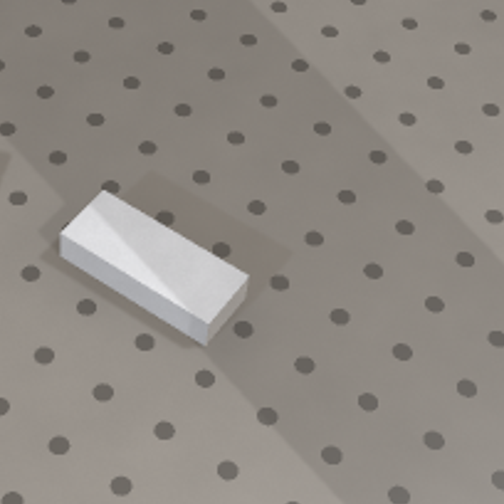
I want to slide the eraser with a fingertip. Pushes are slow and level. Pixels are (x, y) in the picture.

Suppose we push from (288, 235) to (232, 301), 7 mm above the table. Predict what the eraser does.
It slides, and turns clockwise by about 25° (seen from above).
